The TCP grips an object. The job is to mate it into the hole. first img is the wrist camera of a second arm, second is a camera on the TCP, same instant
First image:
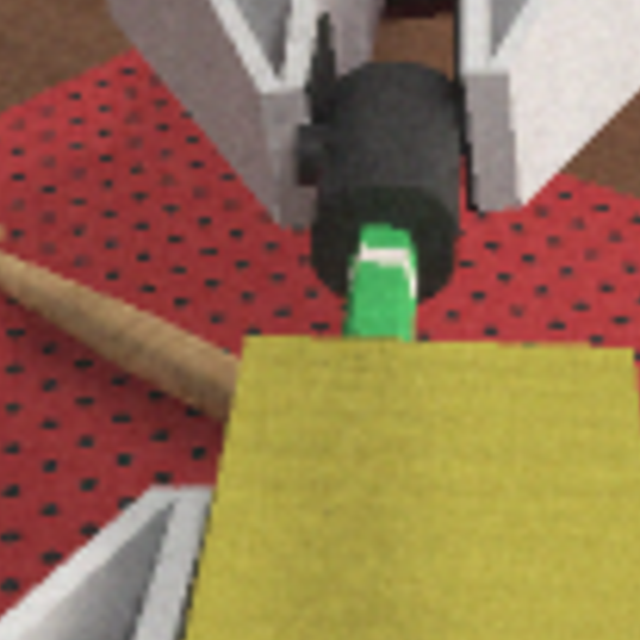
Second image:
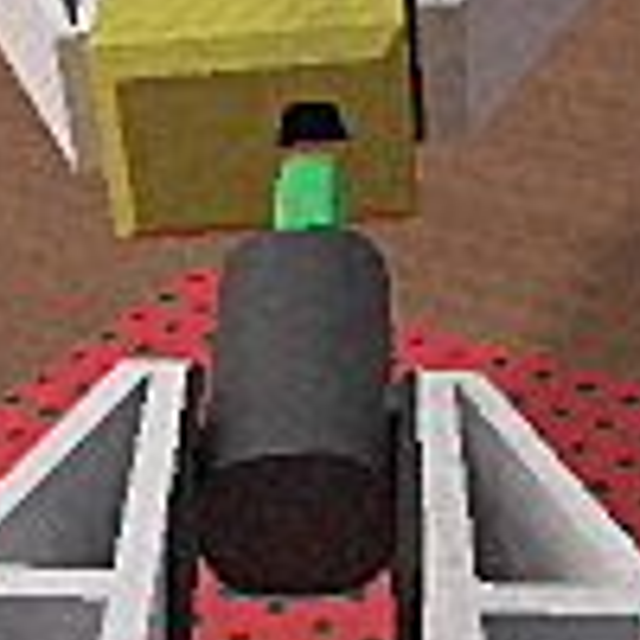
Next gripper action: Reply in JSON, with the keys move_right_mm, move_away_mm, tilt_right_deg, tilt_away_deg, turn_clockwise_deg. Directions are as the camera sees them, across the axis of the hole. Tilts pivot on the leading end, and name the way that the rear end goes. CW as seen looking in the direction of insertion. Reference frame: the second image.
{"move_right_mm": 0.0, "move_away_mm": 0.1, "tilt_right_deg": 0, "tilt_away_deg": 0, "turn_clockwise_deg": 0}
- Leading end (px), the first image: [374, 352]
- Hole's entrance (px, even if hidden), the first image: [368, 417]
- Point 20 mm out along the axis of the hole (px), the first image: [382, 259]
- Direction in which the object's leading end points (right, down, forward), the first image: [-0.02, 0.50, -0.87]
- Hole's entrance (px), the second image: [311, 123]
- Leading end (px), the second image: [309, 174]
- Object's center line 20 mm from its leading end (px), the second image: [303, 345]
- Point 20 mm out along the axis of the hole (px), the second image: [306, 278]
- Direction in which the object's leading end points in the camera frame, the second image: [0.01, -0.50, 0.87]
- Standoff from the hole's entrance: 7 mm
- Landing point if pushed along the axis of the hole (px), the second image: [311, 121]
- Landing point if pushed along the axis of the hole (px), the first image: [368, 416]
